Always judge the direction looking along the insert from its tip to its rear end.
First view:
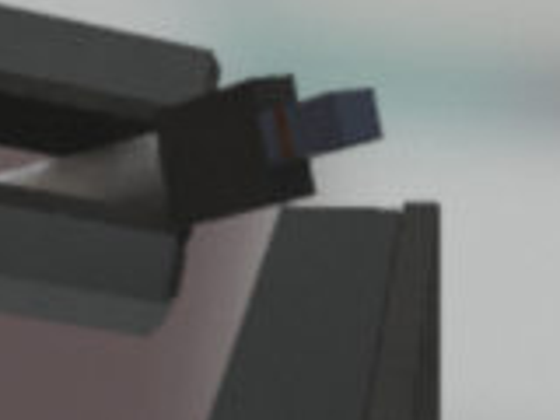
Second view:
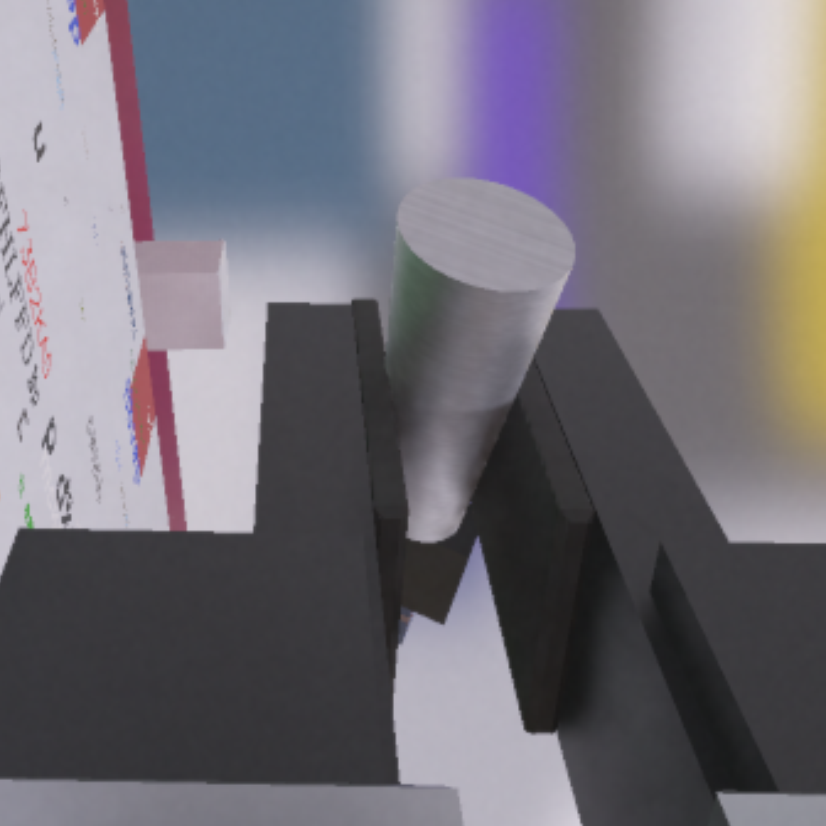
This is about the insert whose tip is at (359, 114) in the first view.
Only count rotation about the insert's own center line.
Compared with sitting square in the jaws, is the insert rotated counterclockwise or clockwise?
Counterclockwise
